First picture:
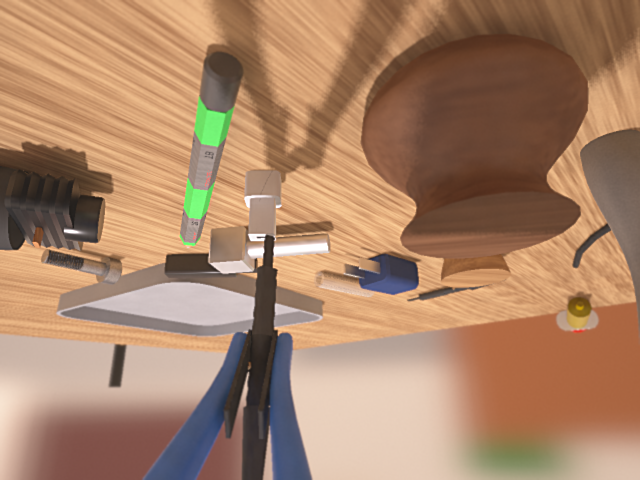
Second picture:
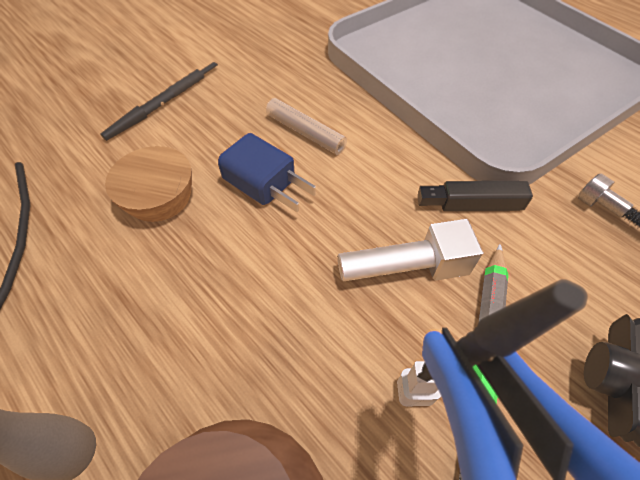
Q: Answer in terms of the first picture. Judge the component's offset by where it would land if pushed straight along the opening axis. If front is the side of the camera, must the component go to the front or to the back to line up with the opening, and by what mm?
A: To the back, 2.4 mm.

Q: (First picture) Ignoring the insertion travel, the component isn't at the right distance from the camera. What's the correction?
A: Move it farther from the camera.

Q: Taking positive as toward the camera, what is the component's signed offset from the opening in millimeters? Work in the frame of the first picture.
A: +2.4 mm

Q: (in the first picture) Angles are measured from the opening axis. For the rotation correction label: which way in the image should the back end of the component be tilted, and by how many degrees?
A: Right, 2.7°

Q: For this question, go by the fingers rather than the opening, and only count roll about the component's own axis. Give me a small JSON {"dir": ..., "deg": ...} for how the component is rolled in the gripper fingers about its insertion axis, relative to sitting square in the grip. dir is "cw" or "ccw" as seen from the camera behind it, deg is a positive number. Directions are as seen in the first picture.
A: {"dir": "cw", "deg": 28.5}

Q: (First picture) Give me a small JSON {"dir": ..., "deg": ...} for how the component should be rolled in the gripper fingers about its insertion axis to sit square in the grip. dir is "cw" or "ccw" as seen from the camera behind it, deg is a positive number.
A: {"dir": "ccw", "deg": 28.5}

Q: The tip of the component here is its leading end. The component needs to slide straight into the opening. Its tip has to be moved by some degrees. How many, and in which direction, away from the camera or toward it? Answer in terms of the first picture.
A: 7.3 degrees, toward the camera.

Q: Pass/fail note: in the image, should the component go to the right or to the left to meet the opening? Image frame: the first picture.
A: To the left

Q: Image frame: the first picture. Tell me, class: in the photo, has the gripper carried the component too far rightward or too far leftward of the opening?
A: It has carried it too far rightward.

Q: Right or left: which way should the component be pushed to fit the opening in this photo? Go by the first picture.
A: It should be pushed to the left.

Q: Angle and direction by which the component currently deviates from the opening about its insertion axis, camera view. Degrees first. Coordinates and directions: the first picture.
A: 28.5° clockwise

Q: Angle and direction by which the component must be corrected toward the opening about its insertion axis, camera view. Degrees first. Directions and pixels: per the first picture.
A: 28.5° counterclockwise
